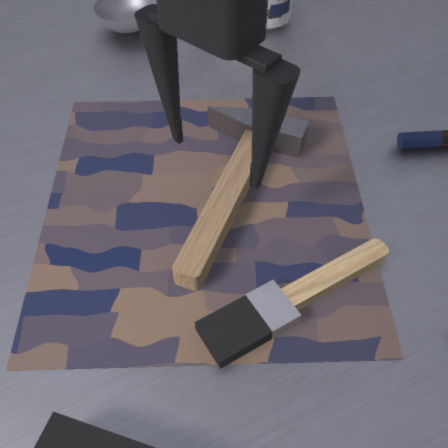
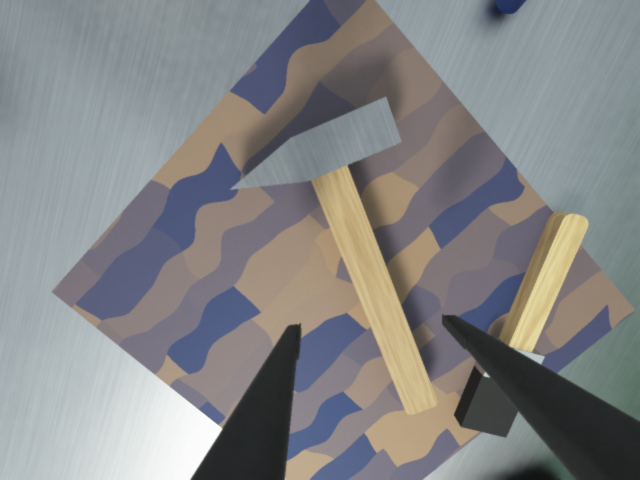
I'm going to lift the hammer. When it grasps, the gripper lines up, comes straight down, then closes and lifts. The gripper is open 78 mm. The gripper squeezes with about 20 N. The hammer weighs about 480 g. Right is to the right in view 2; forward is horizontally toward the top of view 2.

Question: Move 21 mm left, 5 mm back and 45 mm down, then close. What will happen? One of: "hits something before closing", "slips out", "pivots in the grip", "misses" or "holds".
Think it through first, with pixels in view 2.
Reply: Open fingertips: (275, 304) and (385, 297)
Their height above the table: 6 mm
Way in: a finger hits the hammer at (391, 309).
Answer: hits something before closing

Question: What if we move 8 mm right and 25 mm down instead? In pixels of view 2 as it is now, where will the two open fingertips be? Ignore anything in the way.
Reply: (315, 308) and (437, 301)

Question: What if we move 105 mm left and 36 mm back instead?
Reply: (118, 387) and (254, 379)

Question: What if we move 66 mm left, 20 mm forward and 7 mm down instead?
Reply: (183, 290) and (322, 281)

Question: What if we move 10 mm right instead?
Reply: (319, 327) and (460, 319)
